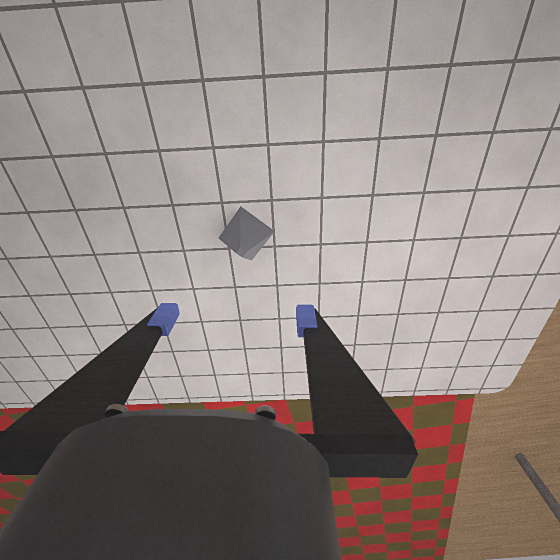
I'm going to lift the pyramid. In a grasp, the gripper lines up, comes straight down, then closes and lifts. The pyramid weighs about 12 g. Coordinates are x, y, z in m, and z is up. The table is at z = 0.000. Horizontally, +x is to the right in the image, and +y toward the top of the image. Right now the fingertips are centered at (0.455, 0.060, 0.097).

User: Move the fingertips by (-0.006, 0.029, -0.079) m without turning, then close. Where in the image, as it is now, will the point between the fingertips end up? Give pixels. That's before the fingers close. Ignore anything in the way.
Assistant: (241, 205)

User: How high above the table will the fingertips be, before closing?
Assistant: 0.017 m

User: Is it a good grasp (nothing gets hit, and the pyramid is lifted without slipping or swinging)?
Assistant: No
